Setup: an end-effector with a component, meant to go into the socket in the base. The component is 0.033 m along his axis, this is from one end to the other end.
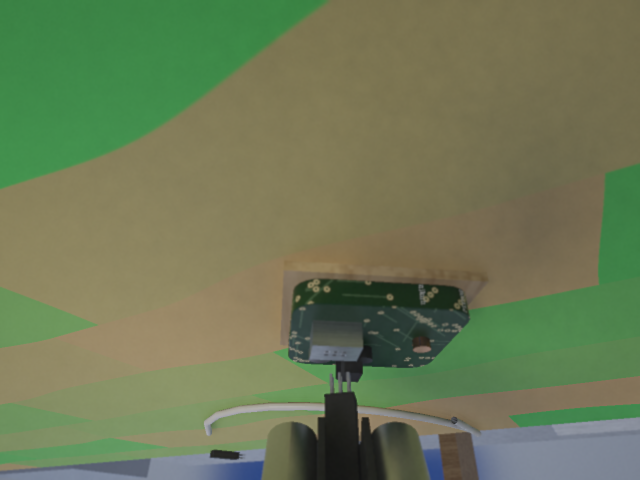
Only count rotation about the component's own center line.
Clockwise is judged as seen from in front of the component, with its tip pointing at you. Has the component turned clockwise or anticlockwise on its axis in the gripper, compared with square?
Clockwise
